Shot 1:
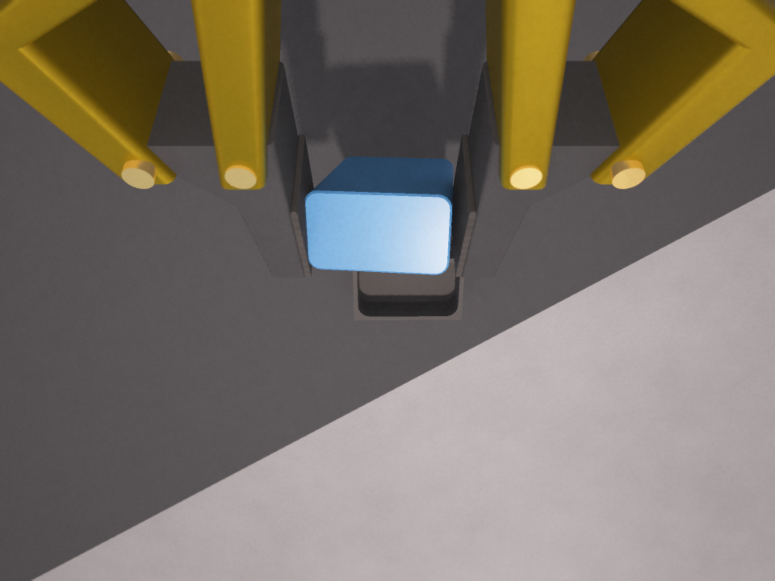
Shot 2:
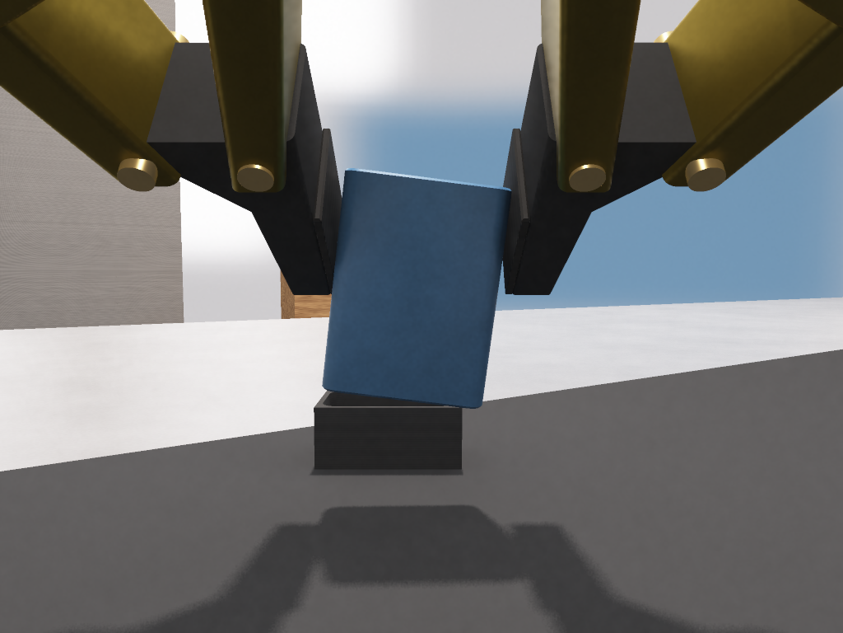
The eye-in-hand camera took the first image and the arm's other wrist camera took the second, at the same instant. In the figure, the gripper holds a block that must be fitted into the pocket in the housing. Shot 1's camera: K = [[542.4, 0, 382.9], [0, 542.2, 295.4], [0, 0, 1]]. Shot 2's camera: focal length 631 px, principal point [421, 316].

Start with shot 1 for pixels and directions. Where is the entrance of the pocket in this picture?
[408, 290]
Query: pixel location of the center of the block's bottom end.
[396, 189]
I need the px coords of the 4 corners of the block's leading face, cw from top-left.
[341, 155], [454, 158], [450, 221], [343, 217]
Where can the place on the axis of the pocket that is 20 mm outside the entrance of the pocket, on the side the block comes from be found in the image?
[411, 325]
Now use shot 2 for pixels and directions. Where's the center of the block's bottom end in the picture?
[403, 389]
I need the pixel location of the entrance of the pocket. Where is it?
[390, 398]
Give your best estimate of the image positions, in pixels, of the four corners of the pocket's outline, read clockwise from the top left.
[331, 390], [451, 390], [456, 406], [320, 406]
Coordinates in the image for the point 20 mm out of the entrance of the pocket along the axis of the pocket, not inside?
[389, 311]
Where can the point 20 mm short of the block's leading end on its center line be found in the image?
[416, 278]
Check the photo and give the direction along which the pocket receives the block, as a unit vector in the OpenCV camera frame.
[0.00, 1.00, 0.07]
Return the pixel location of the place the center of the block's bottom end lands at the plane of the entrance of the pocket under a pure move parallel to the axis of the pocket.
[403, 434]
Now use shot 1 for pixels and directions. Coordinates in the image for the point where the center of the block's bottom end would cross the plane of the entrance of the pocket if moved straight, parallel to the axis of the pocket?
[395, 180]
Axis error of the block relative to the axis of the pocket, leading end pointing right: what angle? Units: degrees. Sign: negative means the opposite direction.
7
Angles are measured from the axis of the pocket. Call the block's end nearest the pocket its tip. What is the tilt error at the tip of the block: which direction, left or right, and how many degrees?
Right, 7°
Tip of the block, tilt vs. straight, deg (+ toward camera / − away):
-4°
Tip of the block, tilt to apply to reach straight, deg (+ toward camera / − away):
4°
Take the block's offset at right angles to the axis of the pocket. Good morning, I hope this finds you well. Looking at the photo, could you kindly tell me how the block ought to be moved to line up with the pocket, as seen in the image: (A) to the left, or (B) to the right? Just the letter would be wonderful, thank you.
B
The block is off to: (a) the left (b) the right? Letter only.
a
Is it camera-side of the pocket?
Yes.
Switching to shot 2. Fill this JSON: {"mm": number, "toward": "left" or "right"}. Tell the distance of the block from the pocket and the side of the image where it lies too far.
{"mm": 3, "toward": "right"}
